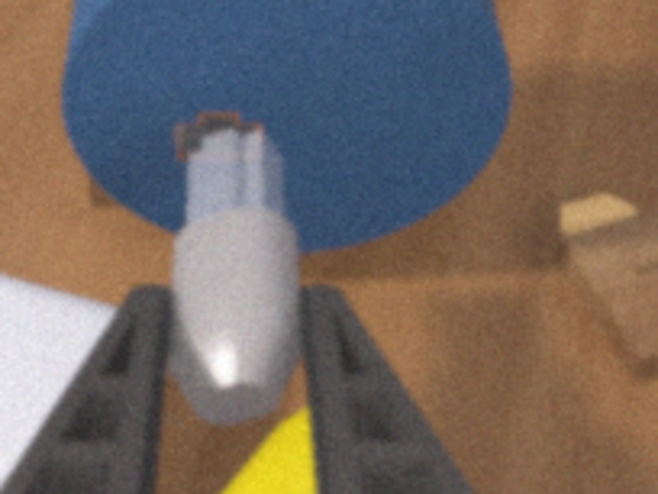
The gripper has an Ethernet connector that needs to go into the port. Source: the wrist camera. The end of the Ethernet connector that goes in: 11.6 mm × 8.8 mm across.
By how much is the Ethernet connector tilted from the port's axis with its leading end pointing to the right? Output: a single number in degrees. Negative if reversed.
0.0
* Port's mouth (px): (218, 141)
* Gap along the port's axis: 7 mm
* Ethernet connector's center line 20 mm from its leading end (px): (235, 270)

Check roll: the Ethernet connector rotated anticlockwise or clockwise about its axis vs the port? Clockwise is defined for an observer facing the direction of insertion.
Anticlockwise
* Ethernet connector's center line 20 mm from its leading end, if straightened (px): (235, 268)

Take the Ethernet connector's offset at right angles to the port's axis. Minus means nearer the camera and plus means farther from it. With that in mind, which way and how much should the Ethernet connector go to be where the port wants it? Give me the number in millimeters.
+5 mm

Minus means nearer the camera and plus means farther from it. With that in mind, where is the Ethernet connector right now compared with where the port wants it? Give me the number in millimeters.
-5 mm
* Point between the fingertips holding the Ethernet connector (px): (235, 303)
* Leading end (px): (235, 154)
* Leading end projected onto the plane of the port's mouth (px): (235, 120)
